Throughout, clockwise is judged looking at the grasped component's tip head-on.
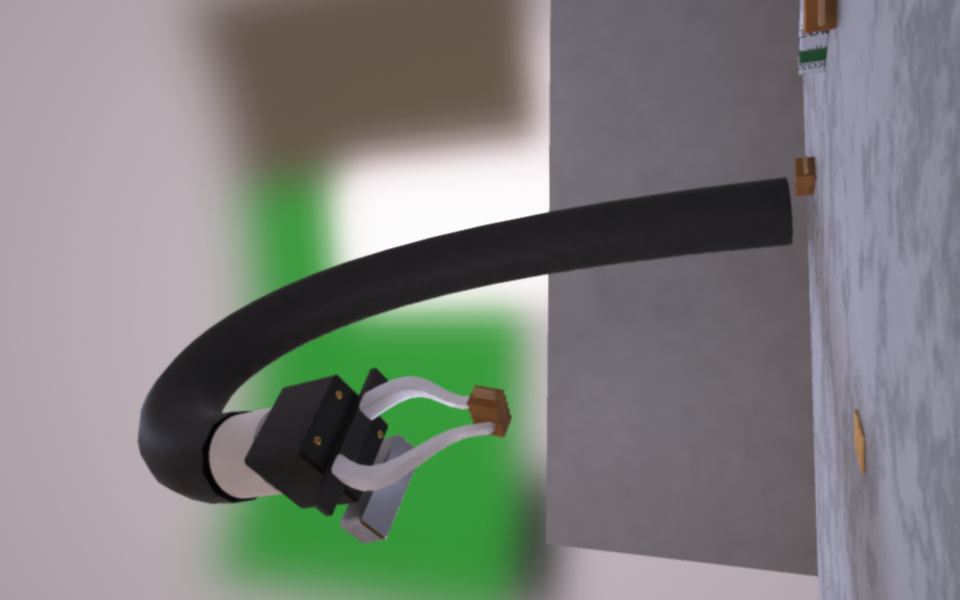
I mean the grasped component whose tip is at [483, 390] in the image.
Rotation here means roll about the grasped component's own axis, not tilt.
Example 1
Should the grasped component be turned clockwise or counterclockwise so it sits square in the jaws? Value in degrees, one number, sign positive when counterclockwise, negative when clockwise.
7
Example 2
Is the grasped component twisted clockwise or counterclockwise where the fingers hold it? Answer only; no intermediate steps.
Clockwise
